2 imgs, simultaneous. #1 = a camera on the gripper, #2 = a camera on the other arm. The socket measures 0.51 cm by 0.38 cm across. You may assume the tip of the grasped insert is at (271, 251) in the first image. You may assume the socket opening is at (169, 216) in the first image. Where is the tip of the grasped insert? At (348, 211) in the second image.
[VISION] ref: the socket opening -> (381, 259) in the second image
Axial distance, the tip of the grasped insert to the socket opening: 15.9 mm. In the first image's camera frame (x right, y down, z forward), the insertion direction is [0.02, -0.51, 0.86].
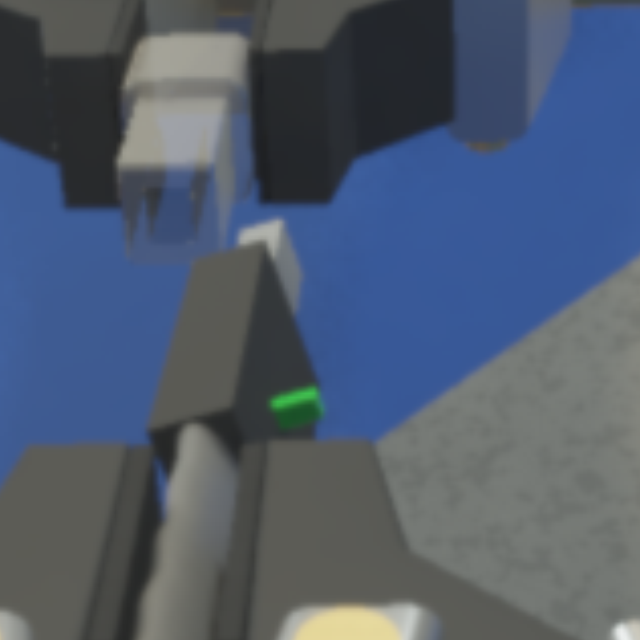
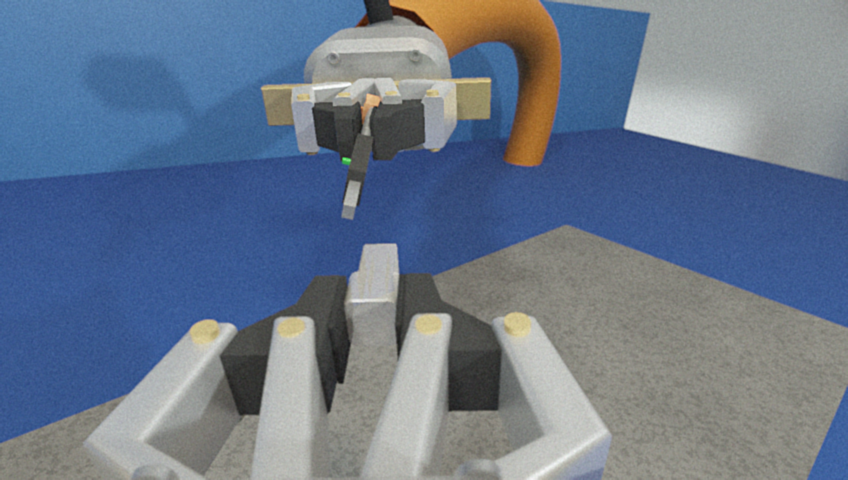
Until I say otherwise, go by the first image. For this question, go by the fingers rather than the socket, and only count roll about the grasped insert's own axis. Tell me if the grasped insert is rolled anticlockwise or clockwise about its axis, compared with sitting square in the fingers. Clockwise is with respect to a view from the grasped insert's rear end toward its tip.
Anticlockwise
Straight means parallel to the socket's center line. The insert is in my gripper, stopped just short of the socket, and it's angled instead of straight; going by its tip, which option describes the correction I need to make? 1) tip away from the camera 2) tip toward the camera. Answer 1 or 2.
2
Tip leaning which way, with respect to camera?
Away from the camera.
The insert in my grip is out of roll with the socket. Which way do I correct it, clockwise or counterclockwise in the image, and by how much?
Clockwise, by 16°.
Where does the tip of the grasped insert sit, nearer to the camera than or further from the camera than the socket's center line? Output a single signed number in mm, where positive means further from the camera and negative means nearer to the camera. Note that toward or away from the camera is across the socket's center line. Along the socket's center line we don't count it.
-7.3
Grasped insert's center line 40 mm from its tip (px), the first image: (217, 535)
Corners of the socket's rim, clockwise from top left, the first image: (143, 188), (190, 187), (195, 243), (149, 244)
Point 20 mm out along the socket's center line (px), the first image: (138, 341)
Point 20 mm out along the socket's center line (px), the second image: (387, 220)
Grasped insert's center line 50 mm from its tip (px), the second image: (366, 134)
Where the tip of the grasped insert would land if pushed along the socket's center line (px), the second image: (339, 242)
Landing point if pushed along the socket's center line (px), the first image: (285, 157)
